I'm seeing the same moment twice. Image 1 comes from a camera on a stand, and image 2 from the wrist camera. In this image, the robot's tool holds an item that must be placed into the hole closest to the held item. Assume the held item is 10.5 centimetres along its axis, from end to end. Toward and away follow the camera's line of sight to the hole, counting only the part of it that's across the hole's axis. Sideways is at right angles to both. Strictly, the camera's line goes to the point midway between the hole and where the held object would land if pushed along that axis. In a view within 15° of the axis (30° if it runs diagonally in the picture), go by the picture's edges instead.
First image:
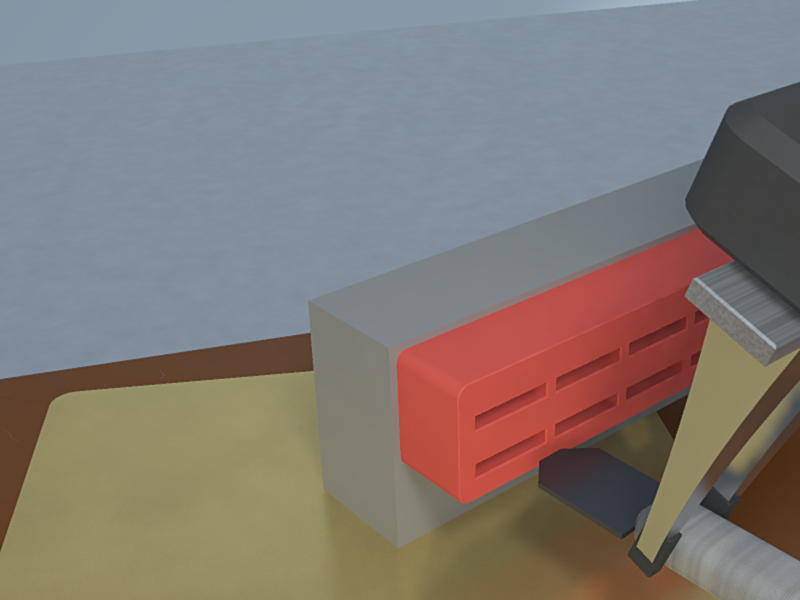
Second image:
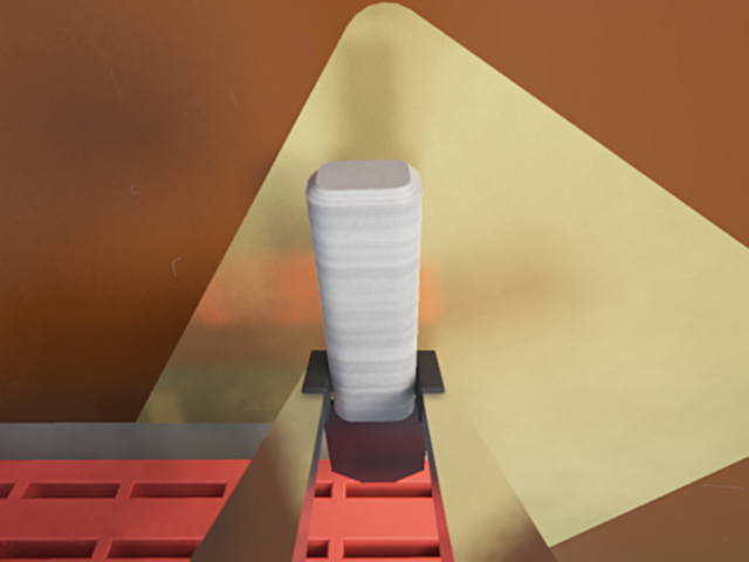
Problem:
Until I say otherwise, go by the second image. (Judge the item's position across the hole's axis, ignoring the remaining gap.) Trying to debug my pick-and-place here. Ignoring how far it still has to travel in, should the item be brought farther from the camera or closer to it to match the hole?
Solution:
Farther
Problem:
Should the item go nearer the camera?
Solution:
No
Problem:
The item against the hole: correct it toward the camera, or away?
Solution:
away
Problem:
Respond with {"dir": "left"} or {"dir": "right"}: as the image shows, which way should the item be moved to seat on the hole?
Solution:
{"dir": "right"}
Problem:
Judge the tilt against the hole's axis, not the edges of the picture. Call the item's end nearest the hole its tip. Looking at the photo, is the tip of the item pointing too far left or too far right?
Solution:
It's pointing too far right.
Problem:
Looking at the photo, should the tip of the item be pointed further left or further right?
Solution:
It should be pointed further left.
